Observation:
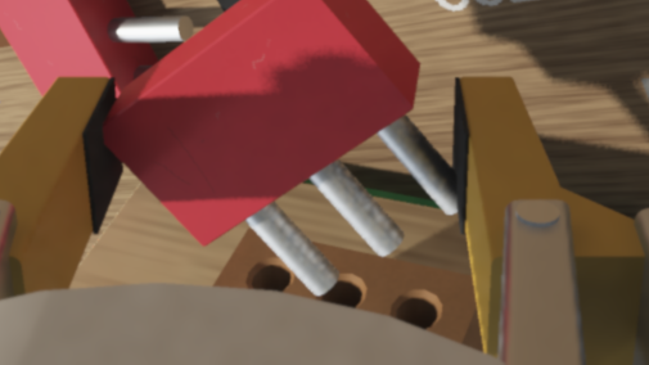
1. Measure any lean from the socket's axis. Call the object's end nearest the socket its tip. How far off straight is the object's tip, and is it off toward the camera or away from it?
22°, toward the camera
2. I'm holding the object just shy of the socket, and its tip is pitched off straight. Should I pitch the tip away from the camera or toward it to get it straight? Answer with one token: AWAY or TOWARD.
AWAY
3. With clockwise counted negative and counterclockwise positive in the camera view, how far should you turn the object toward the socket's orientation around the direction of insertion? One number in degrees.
-22°
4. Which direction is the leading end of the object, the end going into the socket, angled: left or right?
right
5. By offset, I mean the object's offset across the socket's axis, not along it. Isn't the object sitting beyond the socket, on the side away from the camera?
No
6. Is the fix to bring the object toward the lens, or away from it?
Away from the lens, 2.6 mm.
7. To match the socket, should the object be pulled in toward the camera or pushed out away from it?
Pushed out
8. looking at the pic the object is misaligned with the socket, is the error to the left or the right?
to the right
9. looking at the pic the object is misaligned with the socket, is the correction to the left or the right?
to the left
